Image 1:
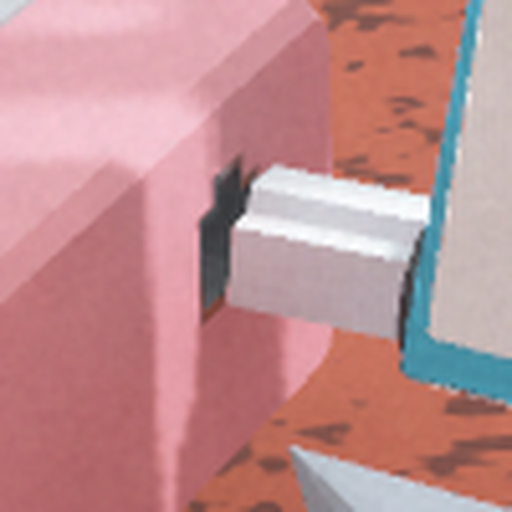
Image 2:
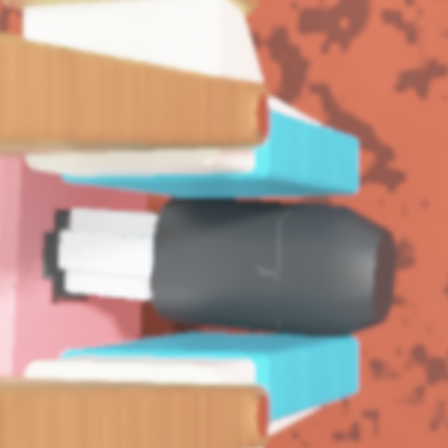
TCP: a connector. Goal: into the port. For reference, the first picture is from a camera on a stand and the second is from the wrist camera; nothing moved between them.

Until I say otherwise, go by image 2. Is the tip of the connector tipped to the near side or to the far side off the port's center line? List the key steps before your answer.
If it were straight, the connector would be seen about 51° from end-on
It's seen about 57° from end-on
Its tail end leans 57 - 51 = 6° to the far side, so its tip points to the near side
So: Near side
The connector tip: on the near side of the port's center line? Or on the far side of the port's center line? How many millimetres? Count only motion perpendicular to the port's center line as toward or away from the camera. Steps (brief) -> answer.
Image 2: tip at [80, 249], port at [71, 256]
Image 1: tip at [253, 240], port at [229, 244]
Let g be the gap along the axis, d the offset away from image 2's camera, and s the offset downward in image 2
s ≈ -1.1 mm
In image 2 it looks 1.2 mm out along the axis: 0.78 g + 0.63 d = 1.2
In image 1 it looks -0.4 mm across the axis (down is positive): 0.95 d + 0.32 s = -0.4
Solving: g = 1.6 mm, d = -0.1 mm
So: Near side, 0.1 mm
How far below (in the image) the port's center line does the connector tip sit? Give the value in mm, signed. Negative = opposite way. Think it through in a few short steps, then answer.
Tip at [80, 249], port at [71, 256]
Gap along the axis ≈ 1.6 mm
Pushed straight in, it lands at [71, 248]
Its miss has a component of 7.7 px toward the top of the picture
Scale that way ≈ 6.88 px/mm
Offset = 7.7 / 6.88 = 1.1 mm
So: -1.1
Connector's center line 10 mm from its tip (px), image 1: [373, 265]
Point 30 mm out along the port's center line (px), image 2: [247, 269]
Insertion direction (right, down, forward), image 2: [-0.86, -0.06, 0.51]
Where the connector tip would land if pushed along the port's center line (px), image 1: [234, 238]
